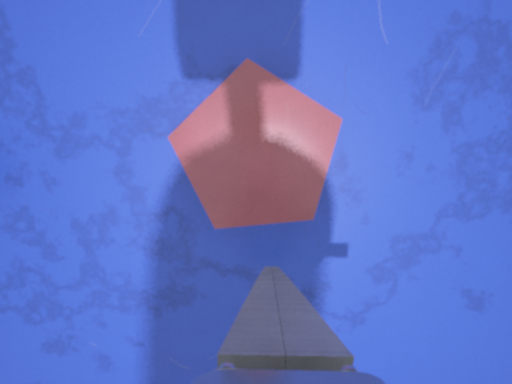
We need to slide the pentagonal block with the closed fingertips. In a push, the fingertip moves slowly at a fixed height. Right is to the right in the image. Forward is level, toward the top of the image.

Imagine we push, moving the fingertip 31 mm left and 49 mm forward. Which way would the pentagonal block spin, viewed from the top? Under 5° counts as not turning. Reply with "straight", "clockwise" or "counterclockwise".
clockwise

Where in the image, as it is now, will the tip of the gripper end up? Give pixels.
[214, 189]

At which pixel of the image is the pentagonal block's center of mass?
[257, 155]

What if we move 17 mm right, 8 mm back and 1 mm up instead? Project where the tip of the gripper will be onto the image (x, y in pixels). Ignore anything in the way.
[300, 285]

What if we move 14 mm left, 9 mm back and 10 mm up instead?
[246, 297]

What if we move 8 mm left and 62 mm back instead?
[256, 359]

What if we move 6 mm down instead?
[270, 267]
